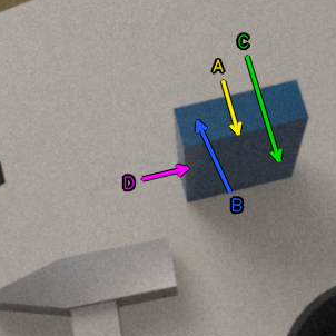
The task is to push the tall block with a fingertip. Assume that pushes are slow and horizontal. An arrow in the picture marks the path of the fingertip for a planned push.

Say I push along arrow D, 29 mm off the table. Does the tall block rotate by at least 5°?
No.
